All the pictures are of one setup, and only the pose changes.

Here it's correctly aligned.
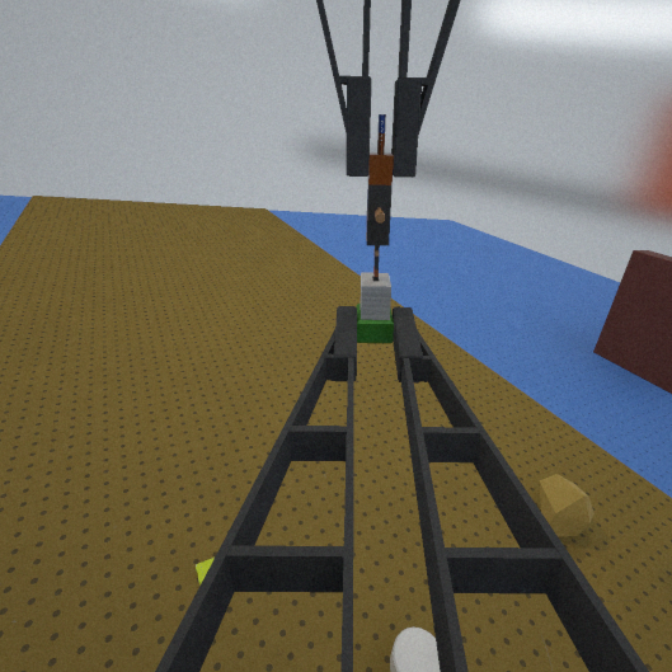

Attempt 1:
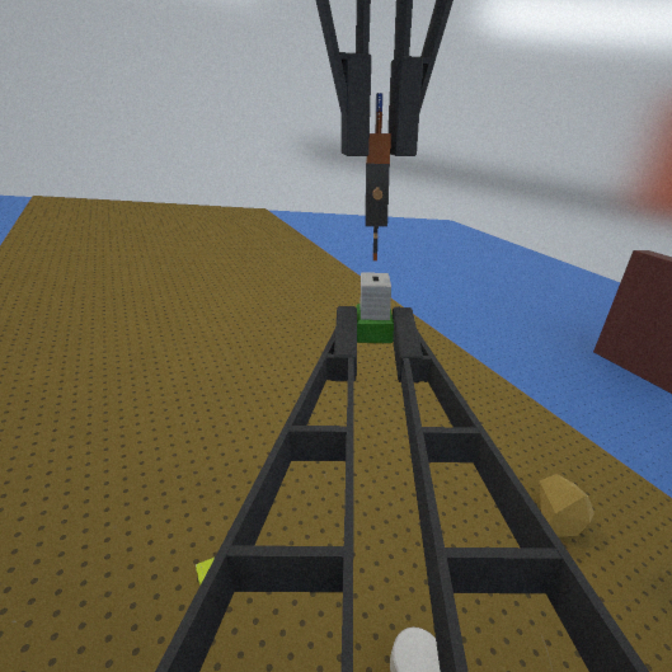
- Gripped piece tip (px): [375, 259]
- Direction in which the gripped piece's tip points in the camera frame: [-0.01, 0.97, 0.26]

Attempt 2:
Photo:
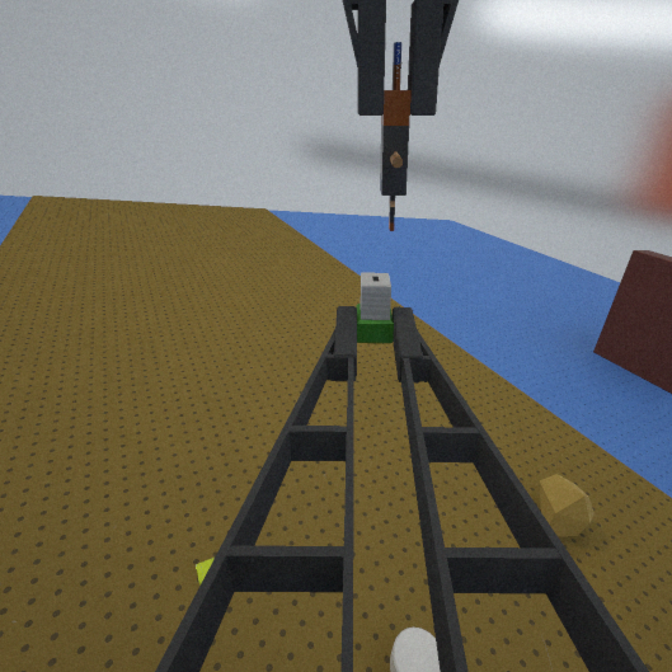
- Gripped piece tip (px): [391, 229]
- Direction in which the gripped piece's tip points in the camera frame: [0.00, 0.91, 0.41]

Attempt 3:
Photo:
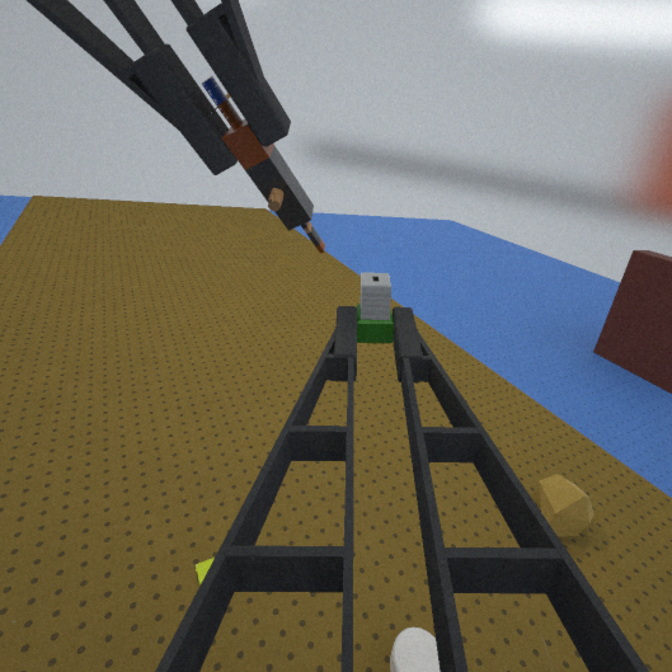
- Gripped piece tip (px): [322, 249]
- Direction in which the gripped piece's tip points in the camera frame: [0.46, 0.70, 0.54]

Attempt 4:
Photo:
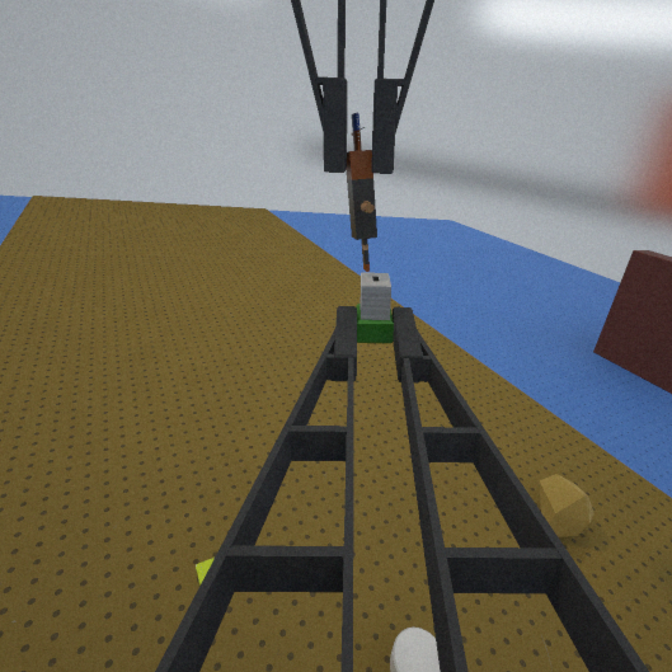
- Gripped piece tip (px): [366, 270]
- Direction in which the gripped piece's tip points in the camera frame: [0.08, 0.97, 0.23]

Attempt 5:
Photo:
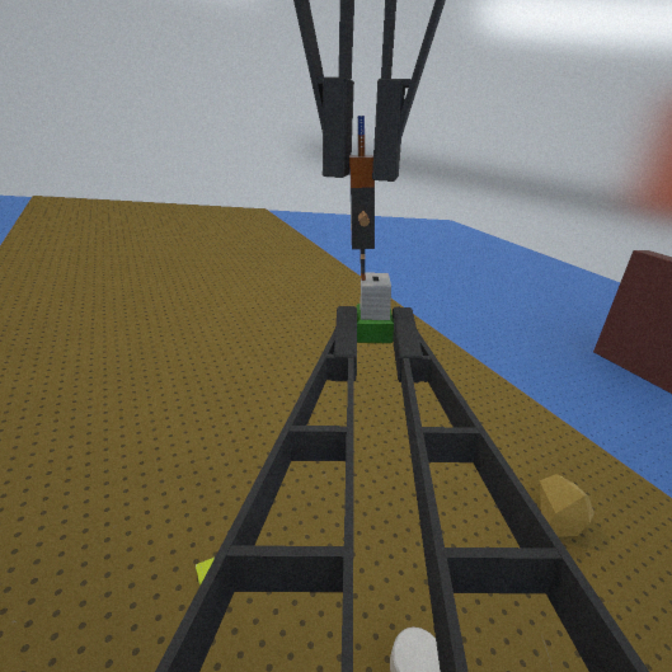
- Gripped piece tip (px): [363, 278]
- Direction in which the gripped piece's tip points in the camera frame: [0.02, 0.94, 0.35]
